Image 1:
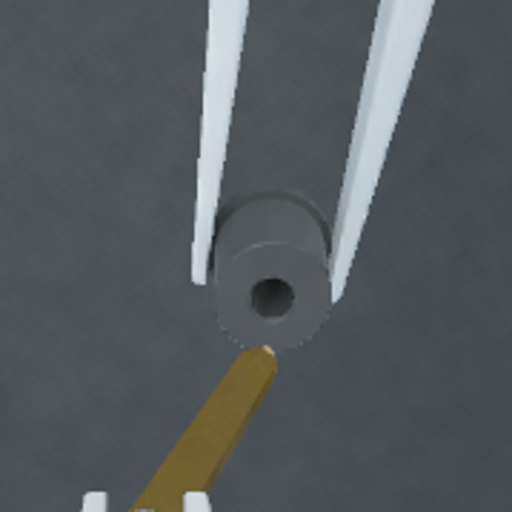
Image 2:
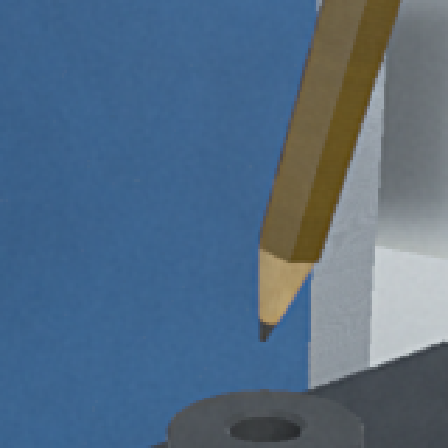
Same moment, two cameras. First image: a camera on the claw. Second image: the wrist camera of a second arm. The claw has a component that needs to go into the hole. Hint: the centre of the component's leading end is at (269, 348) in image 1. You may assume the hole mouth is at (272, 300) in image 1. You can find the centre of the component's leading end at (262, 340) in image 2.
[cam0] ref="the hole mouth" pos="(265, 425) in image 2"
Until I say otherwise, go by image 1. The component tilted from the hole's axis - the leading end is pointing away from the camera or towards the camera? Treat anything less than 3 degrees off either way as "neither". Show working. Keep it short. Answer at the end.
Leading end at (269, 348)
50 mm back along its center line: (206, 446)
If it were straight, that would be at (279, 501)
The difference has a component of 53.0 px towards the camera
At about 5.36 px/mm, that's 53.0 / 5.36 = 9.9 mm
Its tail end leans asin(9.9 / 50) = 11° that way, so its leading end points away from the camera
Answer: away
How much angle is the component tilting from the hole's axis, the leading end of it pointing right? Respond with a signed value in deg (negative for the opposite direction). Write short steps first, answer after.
Leading end at (269, 348)
50 mm back along its center line: (206, 446)
If it were straight, that would be at (279, 501)
The difference has a component of 67.3 px left
At about 6.49 px/mm, that's 67.3 / 6.49 = 10.4 mm
Its tail end leans asin(10.4 / 50) = 12° that way, so its leading end points right
Answer: 12
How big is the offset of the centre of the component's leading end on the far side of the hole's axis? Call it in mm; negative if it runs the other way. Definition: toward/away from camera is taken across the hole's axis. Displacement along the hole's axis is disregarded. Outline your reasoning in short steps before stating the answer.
Image 1: leading end at (269, 348), hole at (272, 300)
Image 2: leading end at (262, 340), hole at (265, 425)
Let g be the gap along the axis, d the offset away from image 1's camera, and s the offset to the right in image 1
s ≈ -1.2 mm
In image 1 it looks 8.9 mm out along the axis: 0.43 g + 0.9 d + 0.01 s = 8.9
In image 2 it looks 9.9 mm out along the axis: 0.92 g + 0.38 d - 0.11 s = 9.9
Solving: g = 8.1 mm, d = 6.0 mm
Answer: 6.0
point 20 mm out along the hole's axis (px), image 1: (276, 349)
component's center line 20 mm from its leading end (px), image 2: (311, 172)
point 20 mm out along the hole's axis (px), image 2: (266, 251)
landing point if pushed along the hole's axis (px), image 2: (261, 405)
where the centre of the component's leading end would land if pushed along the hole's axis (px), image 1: (268, 328)
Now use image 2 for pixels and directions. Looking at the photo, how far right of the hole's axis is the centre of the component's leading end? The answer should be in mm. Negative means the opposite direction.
-0.5
